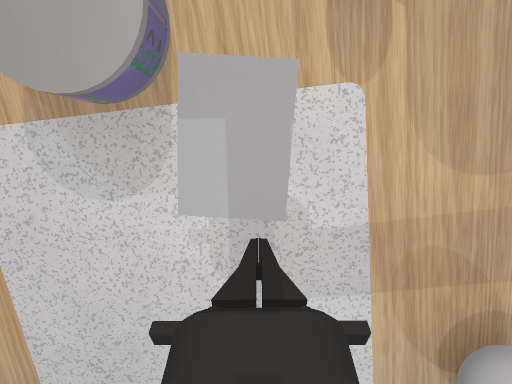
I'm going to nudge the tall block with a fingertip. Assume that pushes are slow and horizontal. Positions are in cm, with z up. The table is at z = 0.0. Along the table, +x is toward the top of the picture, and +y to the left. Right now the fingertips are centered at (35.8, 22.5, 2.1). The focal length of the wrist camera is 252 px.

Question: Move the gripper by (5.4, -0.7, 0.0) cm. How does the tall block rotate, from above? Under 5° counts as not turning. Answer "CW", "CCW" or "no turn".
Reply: CCW
